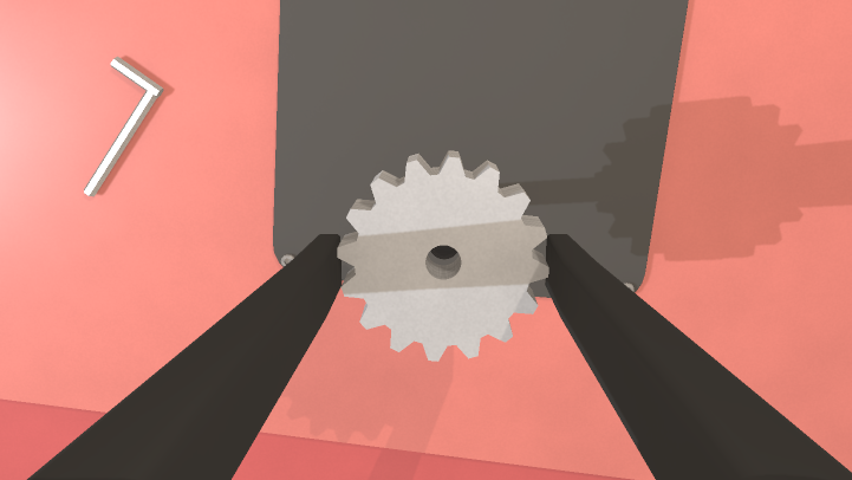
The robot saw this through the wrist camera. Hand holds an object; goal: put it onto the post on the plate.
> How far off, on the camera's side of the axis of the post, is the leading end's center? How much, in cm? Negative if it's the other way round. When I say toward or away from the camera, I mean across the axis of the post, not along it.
-0.01
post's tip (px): (444, 246)
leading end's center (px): (443, 249)
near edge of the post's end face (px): (444, 236)
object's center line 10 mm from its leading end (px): (443, 260)
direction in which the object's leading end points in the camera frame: [0.00, -0.20, 0.98]
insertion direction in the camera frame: [0.01, -0.22, 0.98]
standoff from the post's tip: 0.23 cm
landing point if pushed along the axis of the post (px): (443, 246)
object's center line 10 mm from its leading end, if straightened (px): (443, 261)
